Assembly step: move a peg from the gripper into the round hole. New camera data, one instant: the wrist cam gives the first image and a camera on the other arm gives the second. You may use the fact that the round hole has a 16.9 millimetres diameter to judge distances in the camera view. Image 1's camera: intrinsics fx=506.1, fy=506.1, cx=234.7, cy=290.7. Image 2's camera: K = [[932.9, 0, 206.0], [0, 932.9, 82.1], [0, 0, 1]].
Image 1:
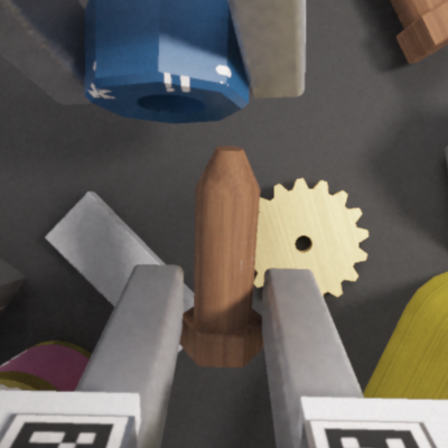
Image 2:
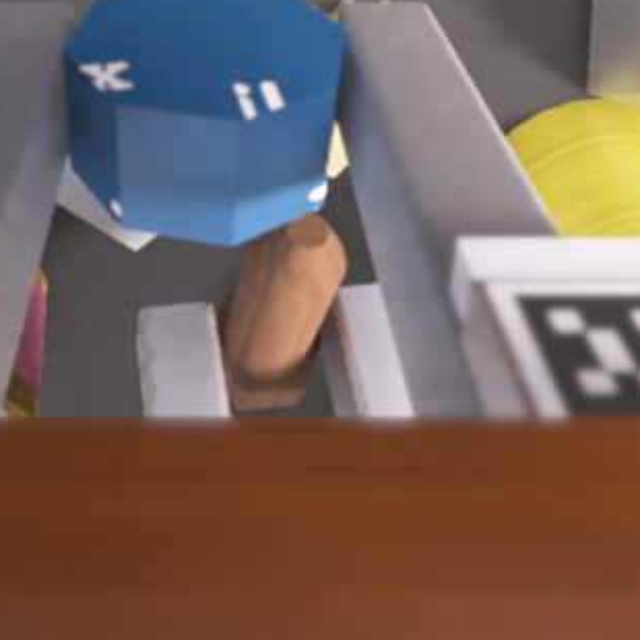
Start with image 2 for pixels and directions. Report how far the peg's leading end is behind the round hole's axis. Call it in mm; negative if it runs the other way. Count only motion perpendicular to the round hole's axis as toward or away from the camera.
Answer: 0

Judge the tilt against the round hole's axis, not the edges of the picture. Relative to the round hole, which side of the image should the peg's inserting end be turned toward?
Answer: Left

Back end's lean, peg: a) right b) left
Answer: b

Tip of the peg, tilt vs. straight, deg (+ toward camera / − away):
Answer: 20°

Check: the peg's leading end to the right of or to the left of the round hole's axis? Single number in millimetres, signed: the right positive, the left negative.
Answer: 15

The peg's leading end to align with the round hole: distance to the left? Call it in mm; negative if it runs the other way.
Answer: 15
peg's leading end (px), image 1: (229, 148)
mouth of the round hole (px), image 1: (171, 104)
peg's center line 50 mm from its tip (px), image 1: (222, 327)
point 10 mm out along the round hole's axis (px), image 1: (170, 146)
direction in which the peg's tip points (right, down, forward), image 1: [0.05, -0.90, -0.44]
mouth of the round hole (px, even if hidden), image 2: (213, 167)
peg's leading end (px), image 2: (308, 230)
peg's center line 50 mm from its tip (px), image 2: (263, 345)
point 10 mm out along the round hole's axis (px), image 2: (211, 217)
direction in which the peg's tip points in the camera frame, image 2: [0.09, -0.59, -0.80]
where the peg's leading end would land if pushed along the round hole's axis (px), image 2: (313, 175)
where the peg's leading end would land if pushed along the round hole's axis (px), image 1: (230, 102)

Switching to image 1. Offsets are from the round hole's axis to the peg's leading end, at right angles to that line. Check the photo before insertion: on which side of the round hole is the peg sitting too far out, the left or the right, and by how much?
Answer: The right, 14 mm

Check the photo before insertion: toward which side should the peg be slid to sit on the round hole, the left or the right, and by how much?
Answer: The left, 14 mm

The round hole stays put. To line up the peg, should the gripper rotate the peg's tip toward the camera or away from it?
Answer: Rotate the tip 21° away from the camera.
